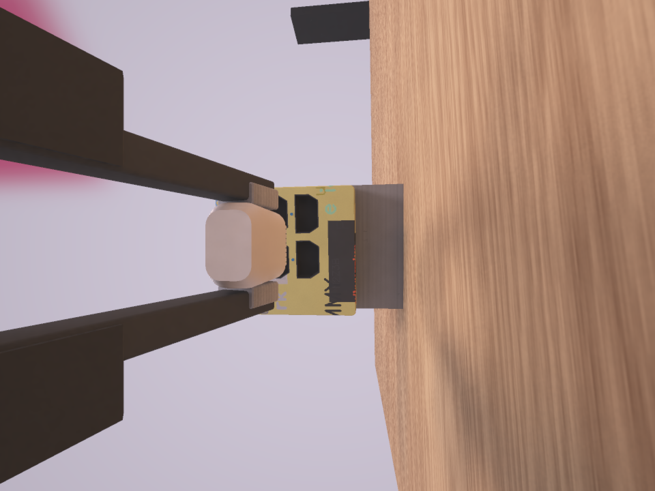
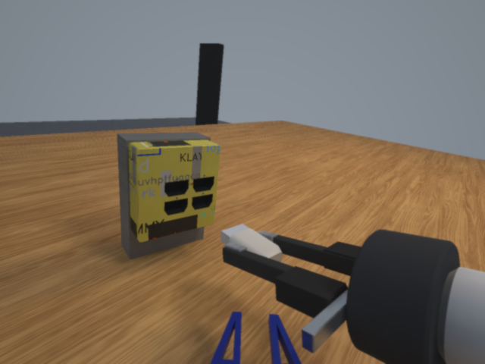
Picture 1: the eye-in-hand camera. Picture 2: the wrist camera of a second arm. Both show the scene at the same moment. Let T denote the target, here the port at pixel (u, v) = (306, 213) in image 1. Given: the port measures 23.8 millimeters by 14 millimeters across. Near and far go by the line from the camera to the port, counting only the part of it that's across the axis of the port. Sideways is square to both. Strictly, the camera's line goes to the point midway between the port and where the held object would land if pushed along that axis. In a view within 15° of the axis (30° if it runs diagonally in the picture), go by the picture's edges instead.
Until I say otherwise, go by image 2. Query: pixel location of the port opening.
(202, 202)
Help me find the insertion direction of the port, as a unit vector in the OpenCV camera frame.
[-0.60, -0.33, 0.72]
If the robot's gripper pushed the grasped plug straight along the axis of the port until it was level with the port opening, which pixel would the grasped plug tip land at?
(190, 201)
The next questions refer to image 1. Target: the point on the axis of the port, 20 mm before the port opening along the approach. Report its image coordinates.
(300, 213)
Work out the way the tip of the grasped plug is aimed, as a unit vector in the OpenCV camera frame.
[0.10, 0.00, 1.00]
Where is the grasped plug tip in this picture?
(271, 245)
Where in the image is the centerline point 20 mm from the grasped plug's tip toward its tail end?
(257, 245)
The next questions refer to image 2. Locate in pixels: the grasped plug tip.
(231, 234)
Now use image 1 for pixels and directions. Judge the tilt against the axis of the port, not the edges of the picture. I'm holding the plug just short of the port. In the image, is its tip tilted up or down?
Down
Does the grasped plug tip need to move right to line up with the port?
Yes
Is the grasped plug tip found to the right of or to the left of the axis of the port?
Left
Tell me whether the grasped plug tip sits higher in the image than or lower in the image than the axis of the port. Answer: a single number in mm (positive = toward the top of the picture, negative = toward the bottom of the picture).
-13.8
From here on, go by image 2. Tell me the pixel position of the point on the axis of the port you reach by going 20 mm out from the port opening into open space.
(212, 209)
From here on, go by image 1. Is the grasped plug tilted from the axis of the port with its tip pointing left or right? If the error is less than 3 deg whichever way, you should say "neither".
neither
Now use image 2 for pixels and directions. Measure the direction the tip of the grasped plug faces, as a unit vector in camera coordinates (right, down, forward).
[-0.67, -0.33, 0.66]
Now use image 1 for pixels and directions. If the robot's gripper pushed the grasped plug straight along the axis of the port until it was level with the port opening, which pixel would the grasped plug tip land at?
(301, 235)
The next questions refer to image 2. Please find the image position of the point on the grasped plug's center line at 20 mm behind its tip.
(247, 245)
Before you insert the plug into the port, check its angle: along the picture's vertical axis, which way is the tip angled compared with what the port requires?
Down
